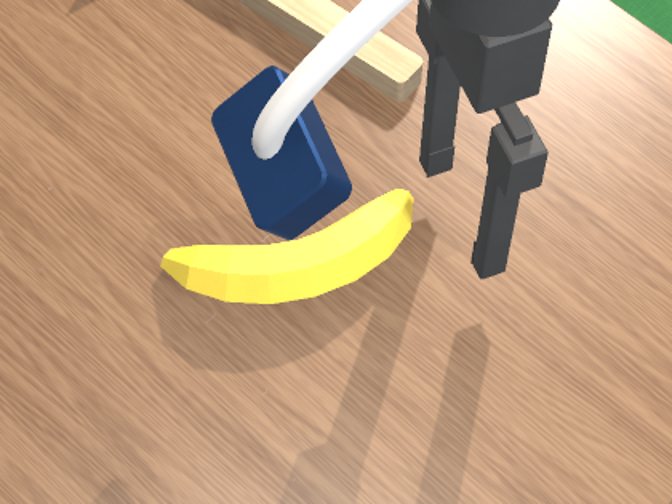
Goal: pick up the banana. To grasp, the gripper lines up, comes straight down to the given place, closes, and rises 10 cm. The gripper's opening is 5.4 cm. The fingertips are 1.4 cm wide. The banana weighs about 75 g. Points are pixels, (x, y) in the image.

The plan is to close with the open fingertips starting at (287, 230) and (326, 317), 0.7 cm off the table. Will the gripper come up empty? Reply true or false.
false
